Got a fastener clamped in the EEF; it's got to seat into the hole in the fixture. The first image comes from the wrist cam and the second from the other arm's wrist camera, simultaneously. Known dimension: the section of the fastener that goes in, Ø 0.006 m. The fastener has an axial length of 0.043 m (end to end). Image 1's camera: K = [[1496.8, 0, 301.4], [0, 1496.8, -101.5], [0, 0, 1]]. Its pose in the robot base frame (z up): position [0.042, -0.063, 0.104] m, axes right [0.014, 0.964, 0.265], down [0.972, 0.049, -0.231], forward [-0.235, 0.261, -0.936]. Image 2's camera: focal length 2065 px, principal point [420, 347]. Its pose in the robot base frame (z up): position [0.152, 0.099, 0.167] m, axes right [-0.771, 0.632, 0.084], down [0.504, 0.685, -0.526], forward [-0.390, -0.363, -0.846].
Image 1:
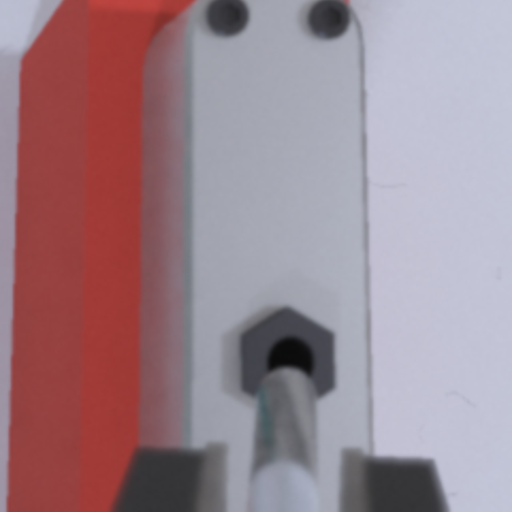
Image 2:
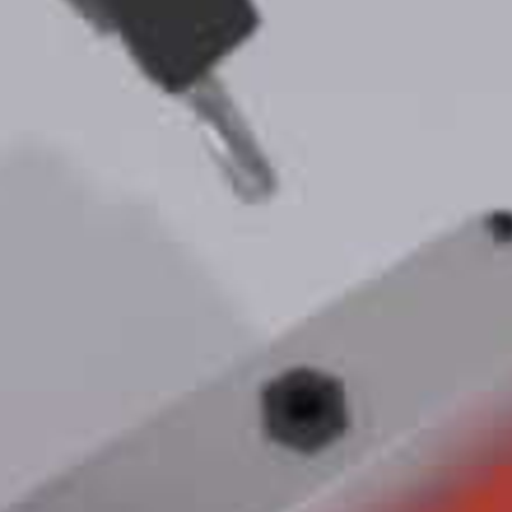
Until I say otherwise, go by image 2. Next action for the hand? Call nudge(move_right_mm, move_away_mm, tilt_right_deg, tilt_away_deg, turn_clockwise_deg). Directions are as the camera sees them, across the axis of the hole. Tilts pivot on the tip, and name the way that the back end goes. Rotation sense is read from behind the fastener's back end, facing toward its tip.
nudge(7.7, -8.1, 22, -2, 0)
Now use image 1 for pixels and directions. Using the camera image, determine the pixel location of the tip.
[286, 397]
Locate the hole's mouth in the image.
[290, 362]
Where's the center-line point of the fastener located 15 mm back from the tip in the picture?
[284, 460]
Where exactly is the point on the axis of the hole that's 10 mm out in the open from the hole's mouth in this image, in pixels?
[312, 366]
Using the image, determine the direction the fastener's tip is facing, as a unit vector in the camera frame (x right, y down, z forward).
[0.00, -0.04, 1.00]
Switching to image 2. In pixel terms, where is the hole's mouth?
[305, 404]
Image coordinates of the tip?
[258, 188]
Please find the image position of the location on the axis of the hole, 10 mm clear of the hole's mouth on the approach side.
[307, 368]
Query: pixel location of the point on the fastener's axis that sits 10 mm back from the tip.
[228, 140]
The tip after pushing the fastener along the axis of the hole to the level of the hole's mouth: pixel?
[253, 353]
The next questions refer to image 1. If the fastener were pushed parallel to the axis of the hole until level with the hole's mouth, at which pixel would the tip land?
[203, 371]
